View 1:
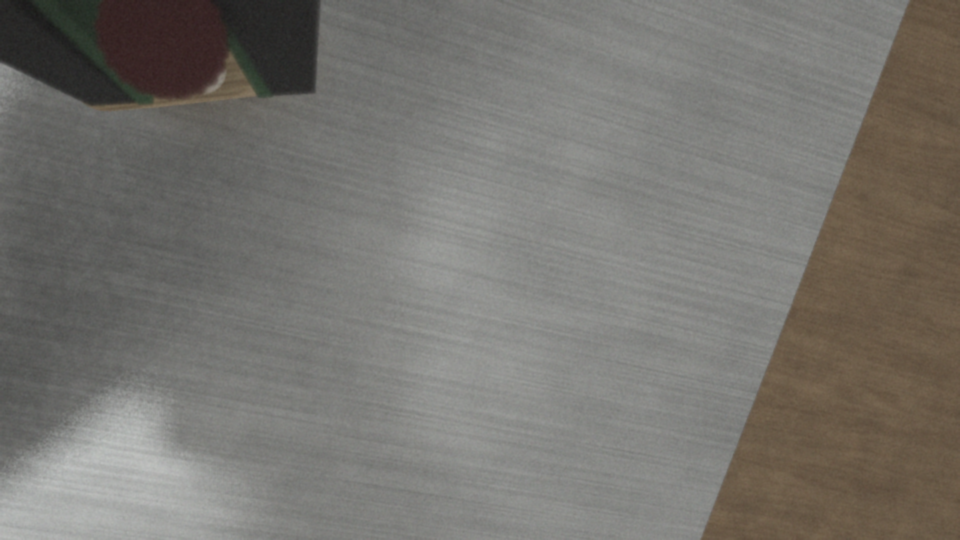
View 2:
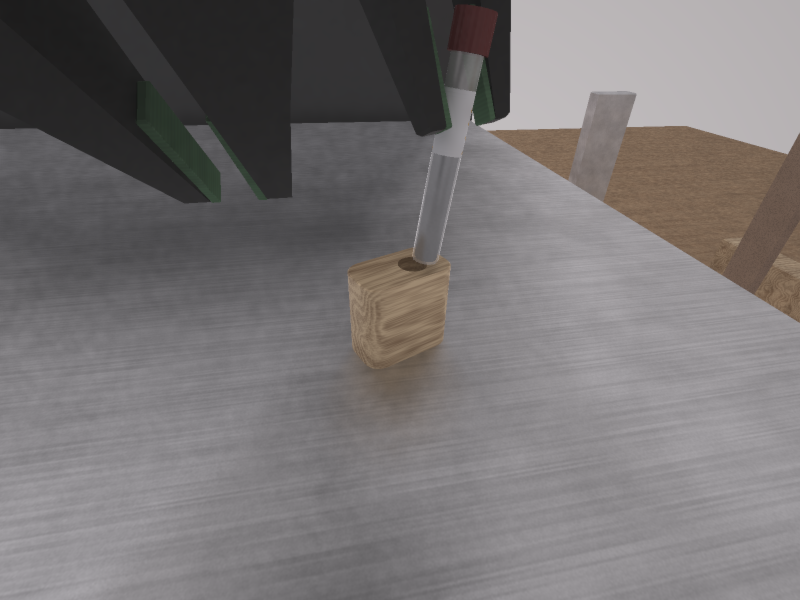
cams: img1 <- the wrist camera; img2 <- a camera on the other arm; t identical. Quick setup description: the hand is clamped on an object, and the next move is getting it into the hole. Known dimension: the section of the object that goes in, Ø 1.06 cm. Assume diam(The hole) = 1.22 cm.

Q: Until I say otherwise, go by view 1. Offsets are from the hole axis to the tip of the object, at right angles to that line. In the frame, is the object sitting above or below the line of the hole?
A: Below
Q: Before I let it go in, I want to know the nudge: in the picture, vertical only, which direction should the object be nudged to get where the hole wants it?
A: Up
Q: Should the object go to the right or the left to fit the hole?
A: It should go to the left.
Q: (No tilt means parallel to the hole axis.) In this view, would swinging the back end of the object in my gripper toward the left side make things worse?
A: No
